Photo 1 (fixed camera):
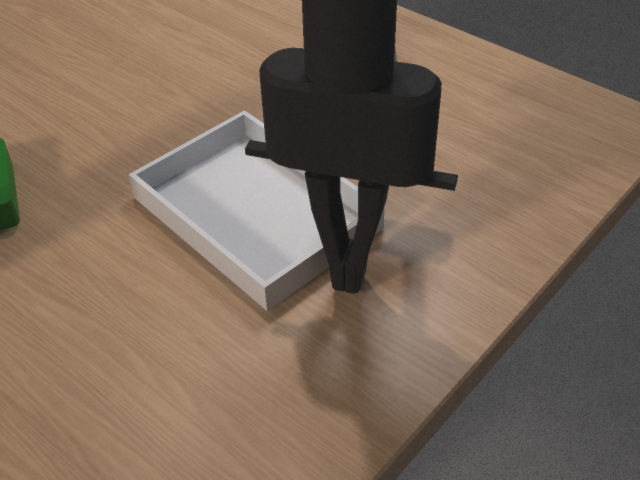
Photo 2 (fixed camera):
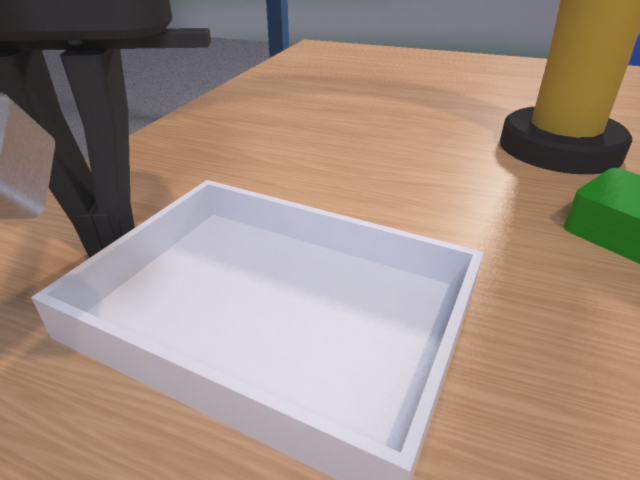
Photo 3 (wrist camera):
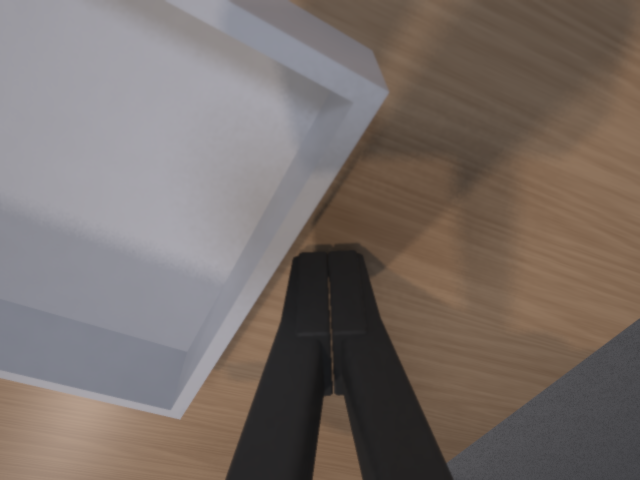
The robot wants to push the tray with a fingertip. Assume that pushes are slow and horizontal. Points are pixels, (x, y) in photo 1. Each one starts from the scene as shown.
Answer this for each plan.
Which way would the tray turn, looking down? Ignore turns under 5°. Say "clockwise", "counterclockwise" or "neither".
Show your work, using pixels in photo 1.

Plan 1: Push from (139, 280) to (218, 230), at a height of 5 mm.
Center of mass: (255, 206)
Looking along the push, its line passes 1 mm left of the center of mass.
That leaves almost no lever to turn it.
Answer: neither

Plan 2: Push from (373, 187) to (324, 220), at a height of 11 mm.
Center of mass: (255, 206)
Looking along the push, its line passes 50 mm left of the center of mass.
Pushing on the left turns it clockwise.
Answer: clockwise
